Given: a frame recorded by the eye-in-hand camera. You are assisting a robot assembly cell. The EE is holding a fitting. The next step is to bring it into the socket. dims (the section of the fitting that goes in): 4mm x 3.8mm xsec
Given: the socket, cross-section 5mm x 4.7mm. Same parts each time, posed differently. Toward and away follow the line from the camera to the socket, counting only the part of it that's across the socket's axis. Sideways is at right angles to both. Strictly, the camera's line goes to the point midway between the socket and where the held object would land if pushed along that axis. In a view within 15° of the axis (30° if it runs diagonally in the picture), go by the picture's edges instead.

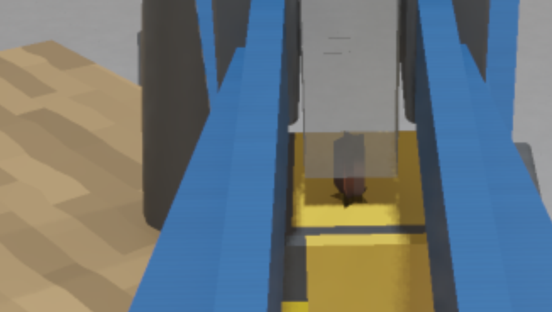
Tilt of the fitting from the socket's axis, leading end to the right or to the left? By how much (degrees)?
0.0°

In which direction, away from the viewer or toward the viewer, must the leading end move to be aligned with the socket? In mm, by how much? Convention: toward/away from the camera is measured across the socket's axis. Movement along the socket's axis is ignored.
0.0 mm
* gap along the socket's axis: 0.6 mm

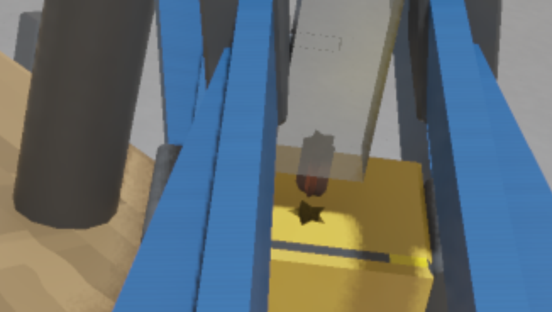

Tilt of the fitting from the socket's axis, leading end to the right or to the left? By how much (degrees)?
0.0°

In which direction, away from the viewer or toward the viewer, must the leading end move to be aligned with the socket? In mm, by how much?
2.1 mm toward
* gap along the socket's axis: 1.7 mm

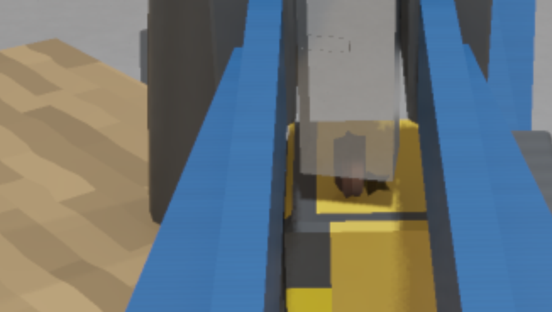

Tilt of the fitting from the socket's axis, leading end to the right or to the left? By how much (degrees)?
0.0°

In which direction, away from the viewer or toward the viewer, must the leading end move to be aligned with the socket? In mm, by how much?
1.9 mm away
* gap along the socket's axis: 0.2 mm

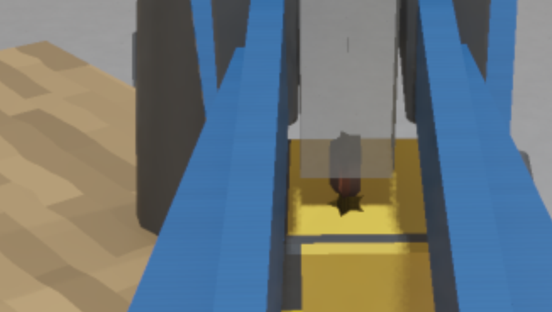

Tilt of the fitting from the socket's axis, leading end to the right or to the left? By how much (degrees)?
0.6° left

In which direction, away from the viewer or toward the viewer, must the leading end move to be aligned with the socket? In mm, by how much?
1.5 mm toward
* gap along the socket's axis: 0.5 mm

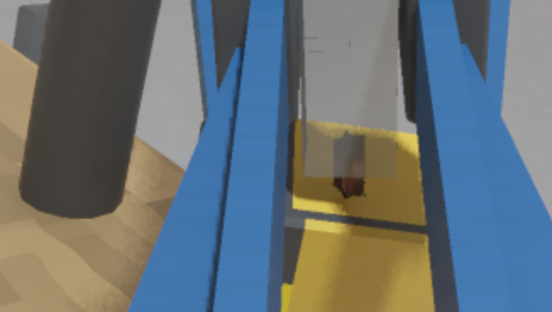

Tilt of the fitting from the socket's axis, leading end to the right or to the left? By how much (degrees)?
10.5° right

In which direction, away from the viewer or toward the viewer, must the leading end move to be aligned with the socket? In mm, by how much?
1.7 mm away
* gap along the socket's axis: 0.6 mm

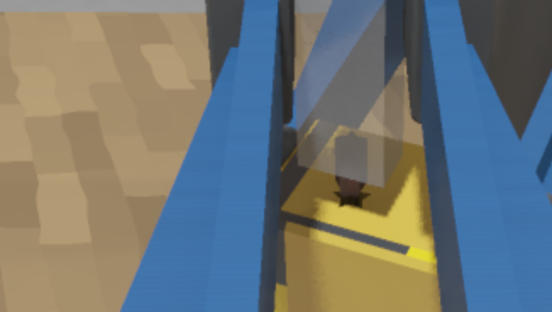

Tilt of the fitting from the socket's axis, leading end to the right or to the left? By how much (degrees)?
0.1° left

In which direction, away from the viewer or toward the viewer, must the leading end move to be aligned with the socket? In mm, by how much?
0.0 mm
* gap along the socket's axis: 0.8 mm

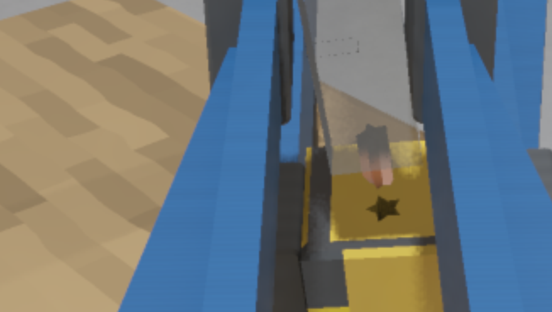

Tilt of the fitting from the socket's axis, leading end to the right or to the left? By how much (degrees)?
3.2° right

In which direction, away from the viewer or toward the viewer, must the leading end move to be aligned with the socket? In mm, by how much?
5.9 mm away
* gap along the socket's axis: 10.5 mm

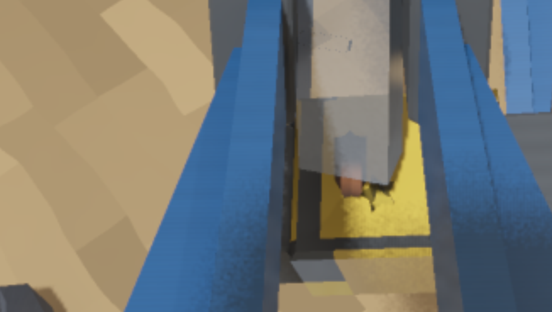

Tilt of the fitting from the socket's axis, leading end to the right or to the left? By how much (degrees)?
17.5° left
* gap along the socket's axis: 1.1 mm
